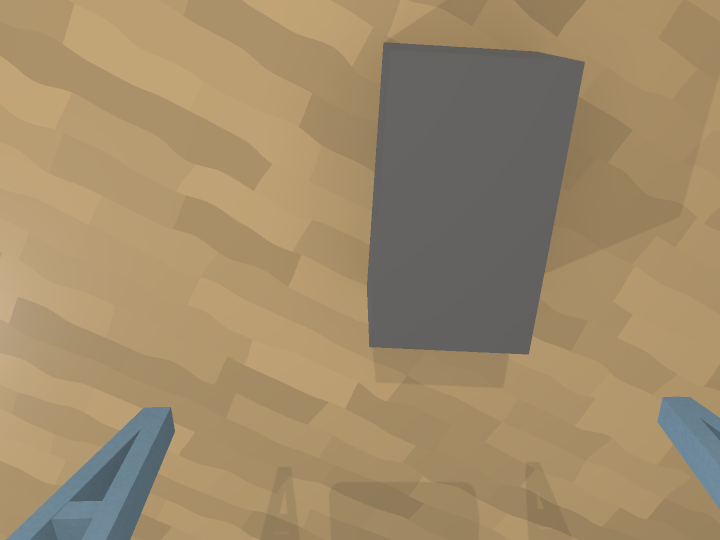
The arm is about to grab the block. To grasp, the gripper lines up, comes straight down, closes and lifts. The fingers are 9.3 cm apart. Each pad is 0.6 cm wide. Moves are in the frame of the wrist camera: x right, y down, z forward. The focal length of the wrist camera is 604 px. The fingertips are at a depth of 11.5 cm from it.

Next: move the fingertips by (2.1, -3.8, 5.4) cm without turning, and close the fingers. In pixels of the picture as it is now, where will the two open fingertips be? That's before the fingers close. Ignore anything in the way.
(307, 235) and (639, 228)

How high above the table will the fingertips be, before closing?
5.3 cm

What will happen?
The fingers miss it, and close on air.

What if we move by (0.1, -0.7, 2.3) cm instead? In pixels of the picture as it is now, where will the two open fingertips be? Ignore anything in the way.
(210, 362) and (615, 354)

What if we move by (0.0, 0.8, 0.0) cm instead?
(173, 462) and (659, 452)

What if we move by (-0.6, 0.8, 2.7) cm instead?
(181, 423) and (576, 415)

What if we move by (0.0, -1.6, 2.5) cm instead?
(206, 321) and (606, 313)
